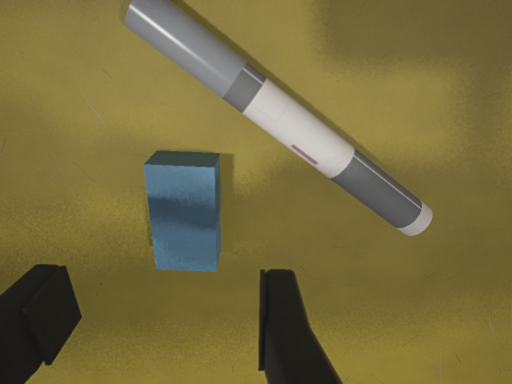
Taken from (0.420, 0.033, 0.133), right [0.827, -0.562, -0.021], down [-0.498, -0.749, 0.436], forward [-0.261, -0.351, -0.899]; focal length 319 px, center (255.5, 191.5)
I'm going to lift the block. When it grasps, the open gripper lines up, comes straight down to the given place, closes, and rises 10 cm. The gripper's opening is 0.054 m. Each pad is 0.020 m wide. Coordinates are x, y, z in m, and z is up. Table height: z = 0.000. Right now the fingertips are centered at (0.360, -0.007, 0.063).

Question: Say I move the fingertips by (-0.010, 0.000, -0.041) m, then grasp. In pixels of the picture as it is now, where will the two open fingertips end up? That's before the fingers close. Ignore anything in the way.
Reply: (112, 230) and (241, 233)

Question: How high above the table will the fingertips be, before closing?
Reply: 0.022 m

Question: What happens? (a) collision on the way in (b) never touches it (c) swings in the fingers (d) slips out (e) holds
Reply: b
